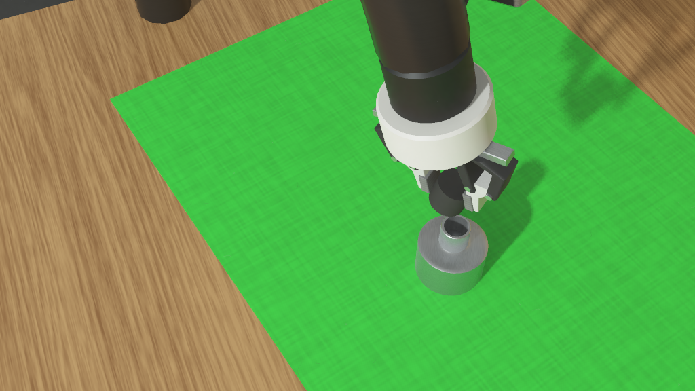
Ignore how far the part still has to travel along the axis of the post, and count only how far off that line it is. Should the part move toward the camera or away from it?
away
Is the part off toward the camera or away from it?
toward
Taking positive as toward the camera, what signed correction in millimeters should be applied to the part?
-5.4 mm
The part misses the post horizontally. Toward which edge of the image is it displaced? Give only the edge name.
left
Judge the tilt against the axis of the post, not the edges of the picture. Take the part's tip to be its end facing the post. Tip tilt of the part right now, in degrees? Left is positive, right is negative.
+13°
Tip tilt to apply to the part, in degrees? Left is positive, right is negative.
-13°
